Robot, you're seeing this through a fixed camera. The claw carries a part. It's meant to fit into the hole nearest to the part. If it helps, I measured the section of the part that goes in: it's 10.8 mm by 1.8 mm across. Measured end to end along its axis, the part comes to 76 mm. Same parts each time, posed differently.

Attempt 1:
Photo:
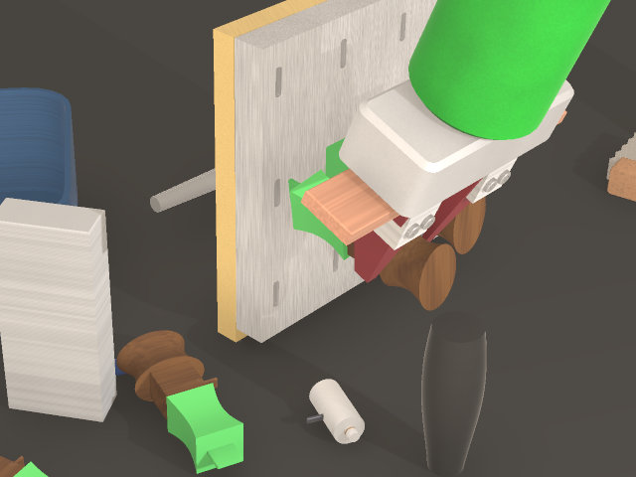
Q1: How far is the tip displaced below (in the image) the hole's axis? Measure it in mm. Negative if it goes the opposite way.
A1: -3.5
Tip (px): (290, 189)
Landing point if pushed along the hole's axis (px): (277, 183)

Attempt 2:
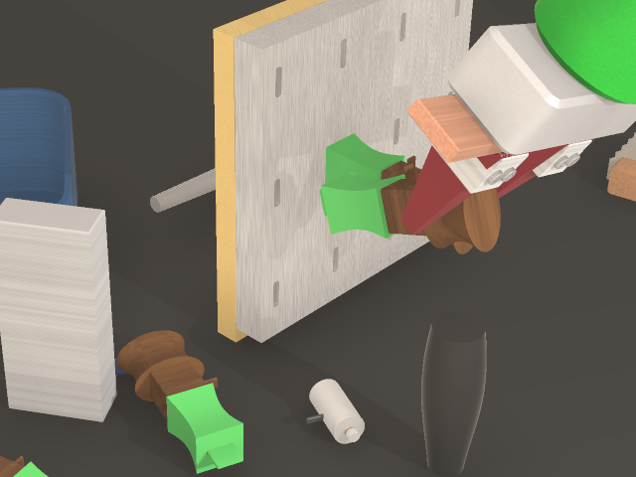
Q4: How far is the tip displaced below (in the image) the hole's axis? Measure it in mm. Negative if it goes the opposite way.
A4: -4.5
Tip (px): (323, 202)
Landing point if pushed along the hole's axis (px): (277, 180)

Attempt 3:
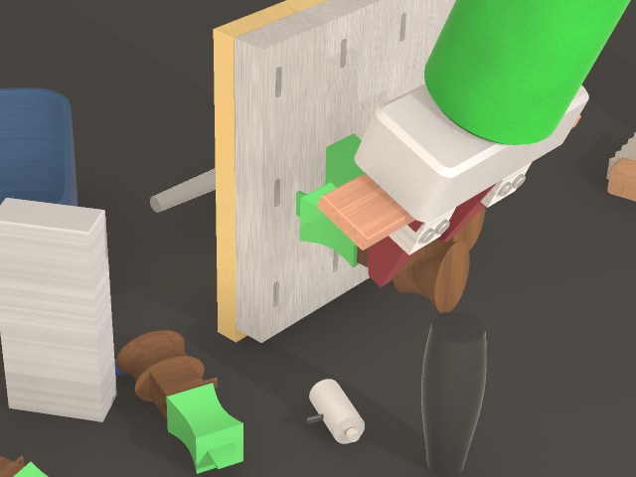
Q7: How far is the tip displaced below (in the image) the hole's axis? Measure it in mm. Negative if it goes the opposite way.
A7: 0.0
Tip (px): (297, 202)
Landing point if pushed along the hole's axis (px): (277, 192)

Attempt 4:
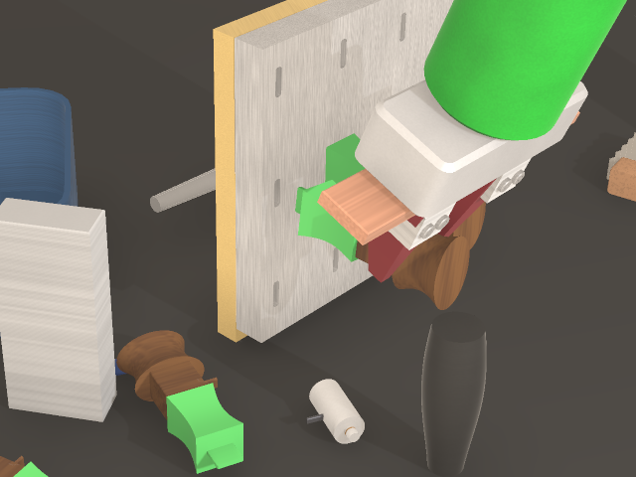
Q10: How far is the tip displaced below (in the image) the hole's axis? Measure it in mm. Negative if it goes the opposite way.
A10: -1.4
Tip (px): (297, 198)
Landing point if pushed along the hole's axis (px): (281, 190)

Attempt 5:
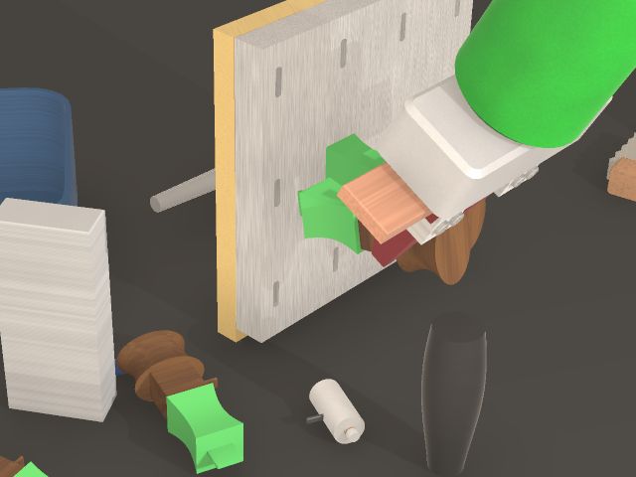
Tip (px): (300, 202)
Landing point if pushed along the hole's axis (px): (279, 192)

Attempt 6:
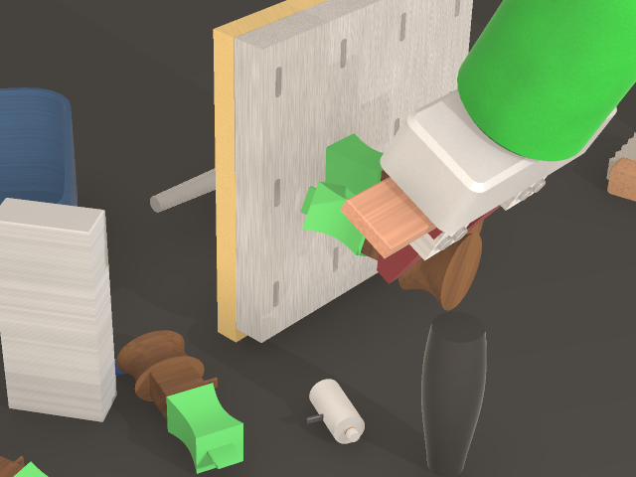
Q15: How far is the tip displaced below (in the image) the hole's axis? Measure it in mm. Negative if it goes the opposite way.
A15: -2.8
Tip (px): (306, 199)
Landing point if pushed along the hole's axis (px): (278, 185)
